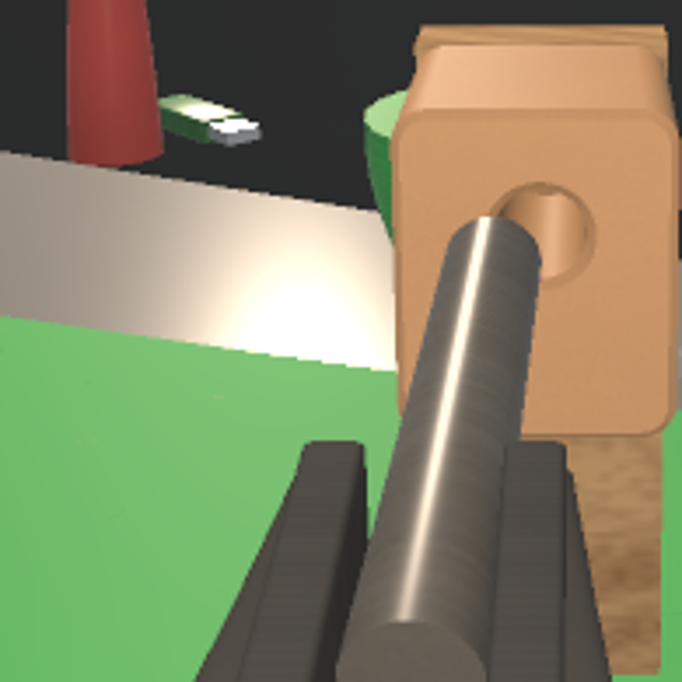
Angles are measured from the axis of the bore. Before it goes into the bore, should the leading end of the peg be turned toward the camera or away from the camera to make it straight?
away
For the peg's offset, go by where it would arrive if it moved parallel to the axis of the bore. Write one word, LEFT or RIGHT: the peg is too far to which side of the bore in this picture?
LEFT
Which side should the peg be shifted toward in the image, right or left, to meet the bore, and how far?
Right, 5.2 mm
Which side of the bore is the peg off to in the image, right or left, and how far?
Left, 5.2 mm
